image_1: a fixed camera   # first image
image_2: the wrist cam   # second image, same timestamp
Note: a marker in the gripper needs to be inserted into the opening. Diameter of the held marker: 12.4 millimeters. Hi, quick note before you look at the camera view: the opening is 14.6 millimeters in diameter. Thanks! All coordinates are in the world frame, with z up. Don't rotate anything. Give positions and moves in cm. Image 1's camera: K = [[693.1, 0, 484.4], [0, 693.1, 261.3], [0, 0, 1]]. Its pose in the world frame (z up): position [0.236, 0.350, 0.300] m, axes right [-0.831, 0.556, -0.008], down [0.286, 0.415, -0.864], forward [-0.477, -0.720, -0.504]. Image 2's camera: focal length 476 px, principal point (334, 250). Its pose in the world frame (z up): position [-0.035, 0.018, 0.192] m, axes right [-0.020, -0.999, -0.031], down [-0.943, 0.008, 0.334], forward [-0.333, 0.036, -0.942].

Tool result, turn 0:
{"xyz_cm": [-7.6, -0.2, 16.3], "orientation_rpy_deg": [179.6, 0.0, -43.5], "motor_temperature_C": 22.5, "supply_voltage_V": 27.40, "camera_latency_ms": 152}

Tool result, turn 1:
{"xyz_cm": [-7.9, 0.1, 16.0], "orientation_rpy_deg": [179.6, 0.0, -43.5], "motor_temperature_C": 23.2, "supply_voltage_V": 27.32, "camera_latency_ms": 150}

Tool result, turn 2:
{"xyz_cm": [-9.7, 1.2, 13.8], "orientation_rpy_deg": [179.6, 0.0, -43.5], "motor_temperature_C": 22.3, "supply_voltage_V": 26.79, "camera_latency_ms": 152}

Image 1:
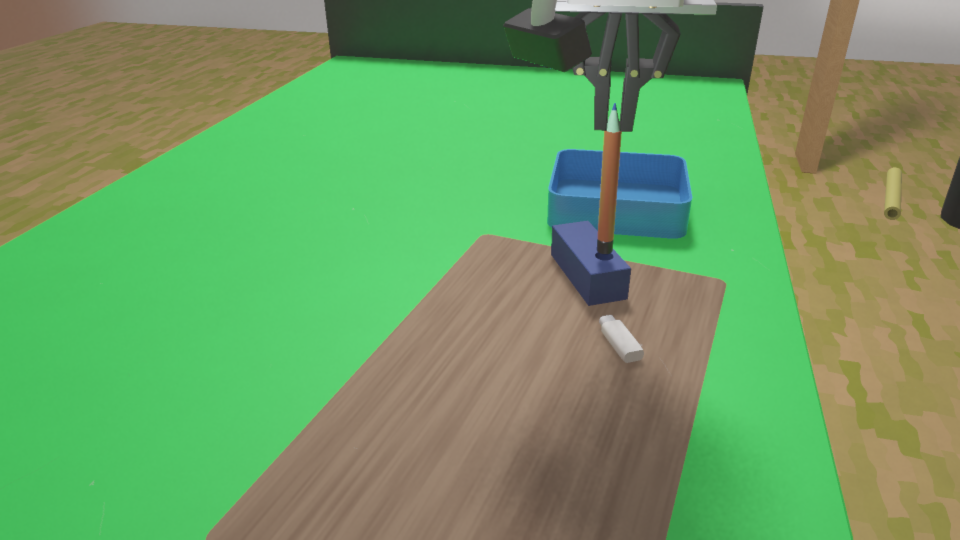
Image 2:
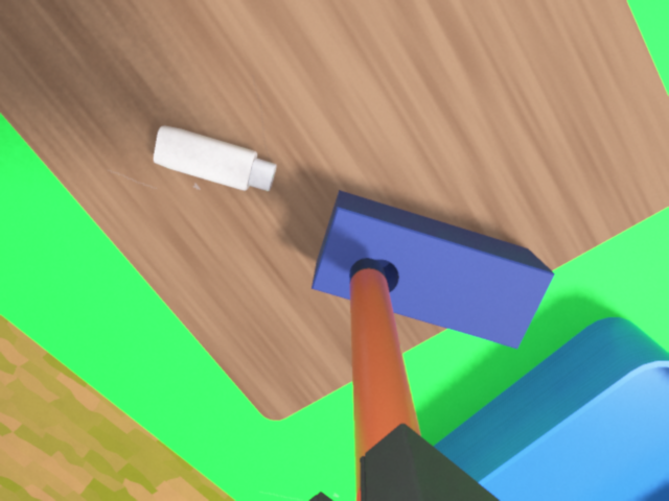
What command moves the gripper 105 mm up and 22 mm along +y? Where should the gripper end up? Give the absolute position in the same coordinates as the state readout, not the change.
[-9.7, 3.4, 24.3]
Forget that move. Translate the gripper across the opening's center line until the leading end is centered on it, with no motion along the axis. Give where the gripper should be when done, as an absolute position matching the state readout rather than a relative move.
[-10.2, 0.7, 13.8]
